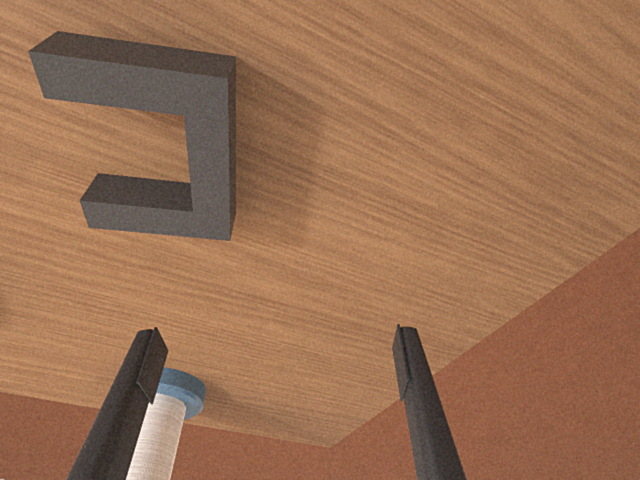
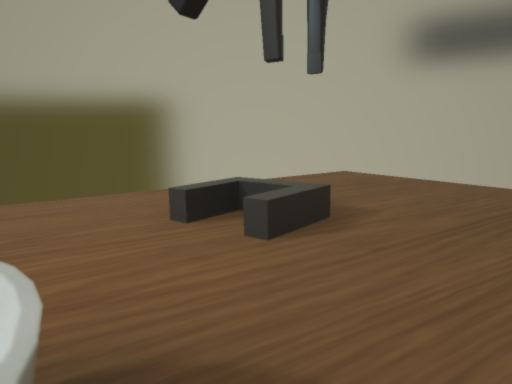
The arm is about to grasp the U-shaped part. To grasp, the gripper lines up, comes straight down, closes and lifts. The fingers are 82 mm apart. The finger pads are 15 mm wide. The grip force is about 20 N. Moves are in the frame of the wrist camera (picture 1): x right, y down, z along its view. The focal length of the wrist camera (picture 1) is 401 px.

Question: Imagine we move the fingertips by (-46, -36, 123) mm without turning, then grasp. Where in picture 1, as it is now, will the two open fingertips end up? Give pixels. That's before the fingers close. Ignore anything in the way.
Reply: (165, 238) and (289, 237)

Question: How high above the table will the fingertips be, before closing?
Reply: 13 mm

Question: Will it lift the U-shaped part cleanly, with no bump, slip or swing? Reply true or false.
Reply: false

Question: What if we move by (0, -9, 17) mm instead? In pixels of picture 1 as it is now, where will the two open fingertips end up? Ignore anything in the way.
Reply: (180, 305) and (386, 303)

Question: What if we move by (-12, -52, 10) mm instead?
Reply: (140, 194) and (356, 192)
